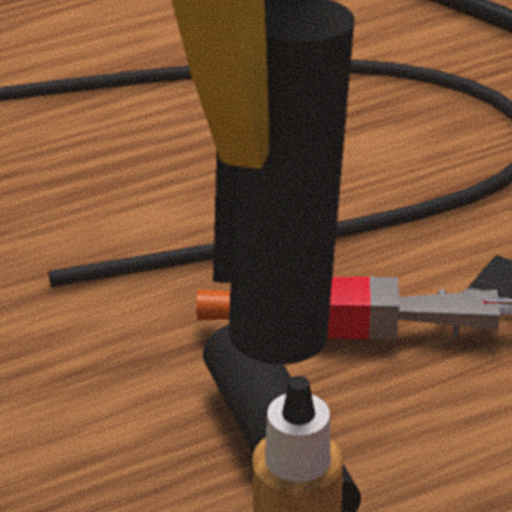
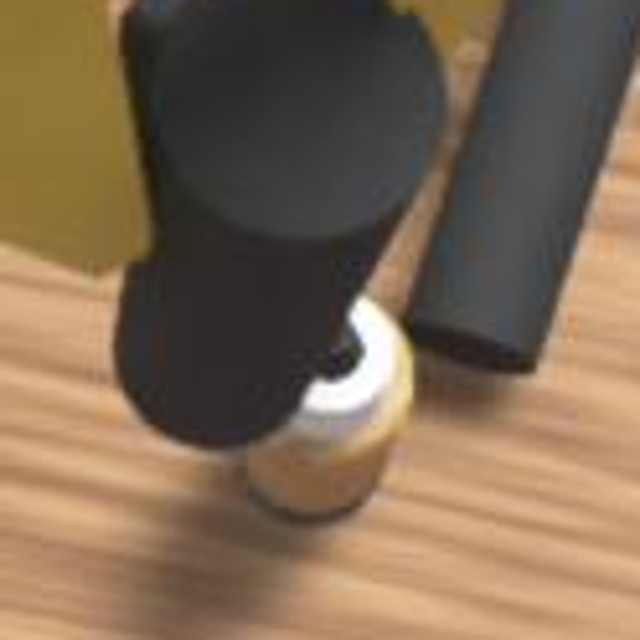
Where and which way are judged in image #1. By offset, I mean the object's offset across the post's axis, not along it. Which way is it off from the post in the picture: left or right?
Left
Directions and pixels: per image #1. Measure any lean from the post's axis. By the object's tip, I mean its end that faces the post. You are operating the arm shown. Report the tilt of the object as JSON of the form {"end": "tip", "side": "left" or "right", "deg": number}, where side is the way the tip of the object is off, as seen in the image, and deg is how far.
{"end": "tip", "side": "left", "deg": 3}
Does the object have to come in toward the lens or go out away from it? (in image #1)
out
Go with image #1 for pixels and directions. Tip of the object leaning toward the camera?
Yes
